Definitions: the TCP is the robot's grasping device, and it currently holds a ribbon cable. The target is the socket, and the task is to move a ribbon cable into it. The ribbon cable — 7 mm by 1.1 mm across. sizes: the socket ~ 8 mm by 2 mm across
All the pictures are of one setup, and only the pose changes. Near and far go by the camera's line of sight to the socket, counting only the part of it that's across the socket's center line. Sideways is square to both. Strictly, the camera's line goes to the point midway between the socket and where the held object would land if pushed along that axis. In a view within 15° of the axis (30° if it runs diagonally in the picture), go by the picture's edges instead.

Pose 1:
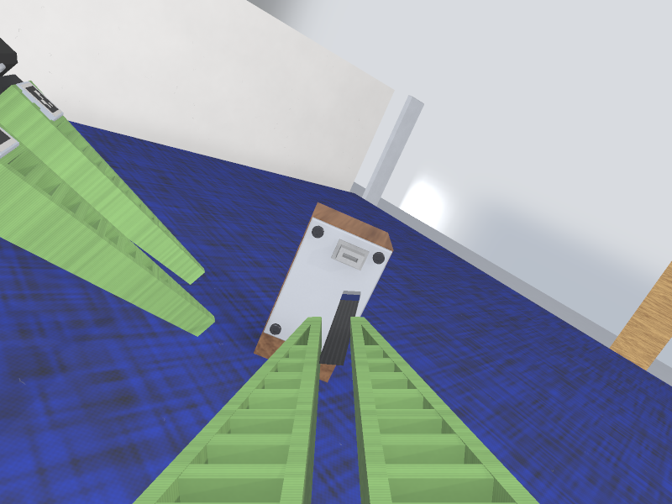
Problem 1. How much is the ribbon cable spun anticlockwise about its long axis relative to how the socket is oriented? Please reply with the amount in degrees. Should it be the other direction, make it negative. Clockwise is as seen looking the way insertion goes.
22.9
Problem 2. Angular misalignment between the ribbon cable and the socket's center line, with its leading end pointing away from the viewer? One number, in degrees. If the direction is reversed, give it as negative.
2.9
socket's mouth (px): [350, 258]
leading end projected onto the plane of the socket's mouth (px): [352, 255]

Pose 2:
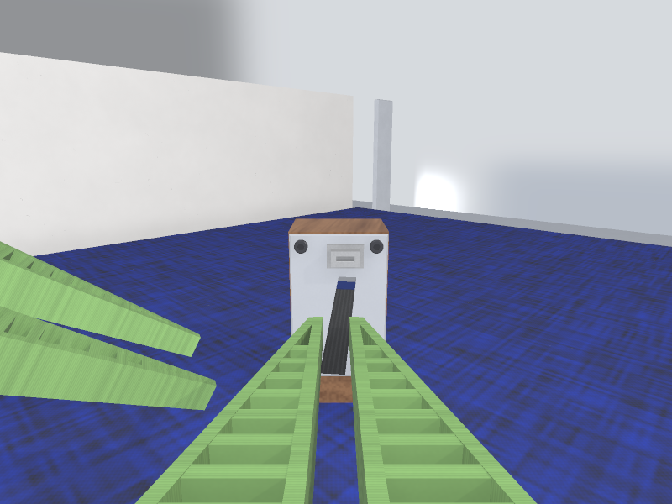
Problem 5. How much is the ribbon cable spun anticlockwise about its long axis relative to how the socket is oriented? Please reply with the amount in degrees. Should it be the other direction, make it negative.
0.0
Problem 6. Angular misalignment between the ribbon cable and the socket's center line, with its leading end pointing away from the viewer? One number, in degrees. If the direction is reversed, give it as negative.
-9.0
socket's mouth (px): [345, 259]
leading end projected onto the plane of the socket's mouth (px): [346, 263]

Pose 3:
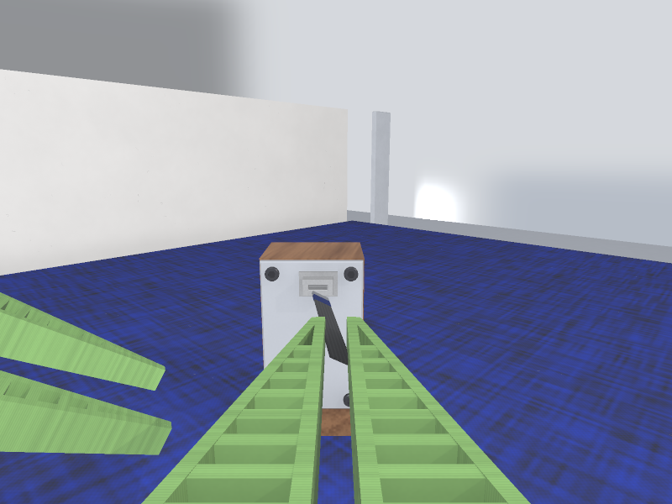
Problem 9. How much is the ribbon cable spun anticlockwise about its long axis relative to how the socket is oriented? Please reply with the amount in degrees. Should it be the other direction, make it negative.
-28.2
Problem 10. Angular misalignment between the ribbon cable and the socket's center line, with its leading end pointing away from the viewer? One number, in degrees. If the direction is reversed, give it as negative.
1.1
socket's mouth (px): [317, 287]
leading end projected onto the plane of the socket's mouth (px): [320, 287]

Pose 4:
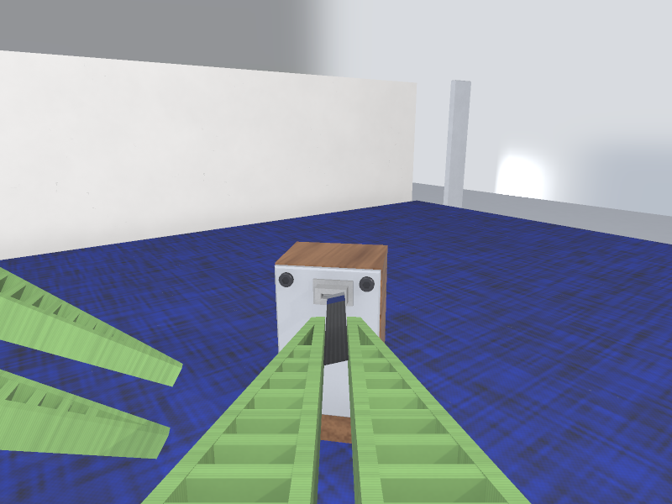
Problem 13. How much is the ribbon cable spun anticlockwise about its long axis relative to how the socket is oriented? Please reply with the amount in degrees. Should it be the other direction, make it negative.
13.3
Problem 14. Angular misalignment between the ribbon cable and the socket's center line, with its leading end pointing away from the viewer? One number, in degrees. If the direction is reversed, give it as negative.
7.5
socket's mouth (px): [330, 297]
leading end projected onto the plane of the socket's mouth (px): [336, 293]

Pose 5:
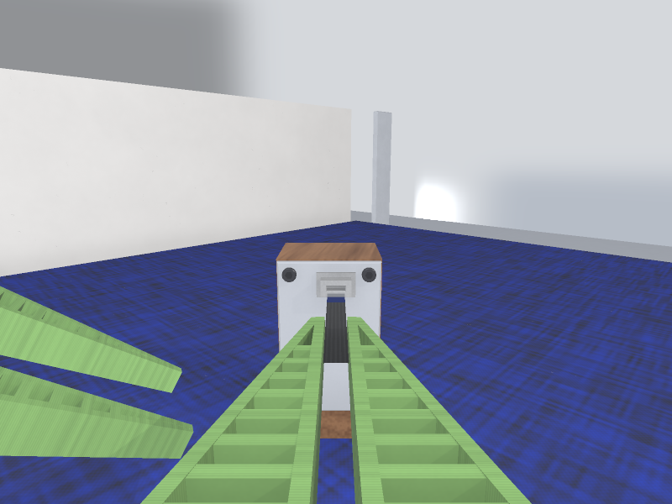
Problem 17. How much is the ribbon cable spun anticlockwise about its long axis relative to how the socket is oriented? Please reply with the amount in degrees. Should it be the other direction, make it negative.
0.0
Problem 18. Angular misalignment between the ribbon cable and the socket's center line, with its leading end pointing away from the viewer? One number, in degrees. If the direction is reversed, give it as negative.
0.0
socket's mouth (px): [336, 288]
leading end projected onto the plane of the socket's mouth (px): [336, 288]

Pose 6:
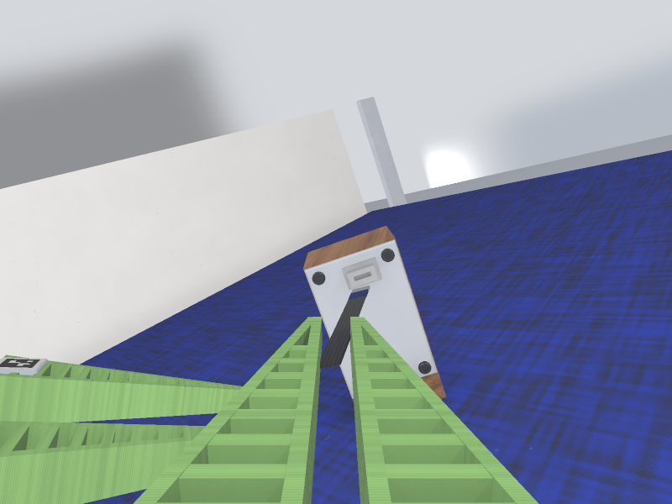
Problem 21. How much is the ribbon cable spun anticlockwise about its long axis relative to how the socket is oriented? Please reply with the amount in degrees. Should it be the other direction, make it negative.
-0.4
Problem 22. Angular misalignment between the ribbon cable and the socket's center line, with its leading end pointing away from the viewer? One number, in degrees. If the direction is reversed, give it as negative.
-1.8
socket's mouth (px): [362, 276]
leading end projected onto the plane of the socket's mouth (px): [357, 270]

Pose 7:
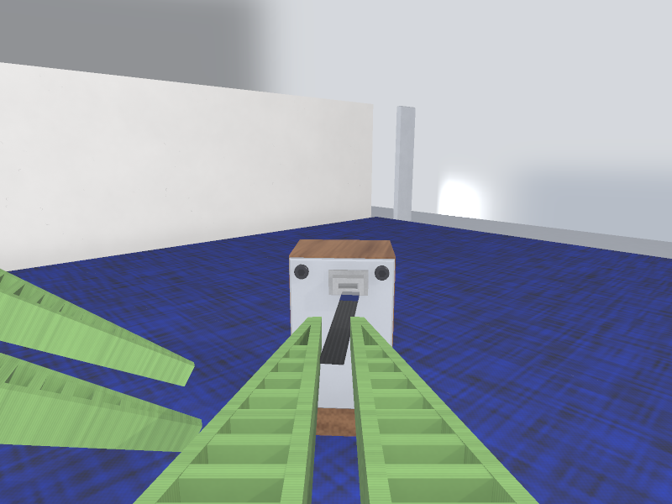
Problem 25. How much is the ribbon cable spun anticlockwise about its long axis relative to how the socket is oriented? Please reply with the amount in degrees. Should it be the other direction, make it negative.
0.1
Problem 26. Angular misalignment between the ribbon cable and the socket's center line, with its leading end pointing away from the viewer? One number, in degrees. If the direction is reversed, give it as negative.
-1.1
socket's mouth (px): [348, 286]
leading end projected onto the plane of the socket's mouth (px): [351, 287]
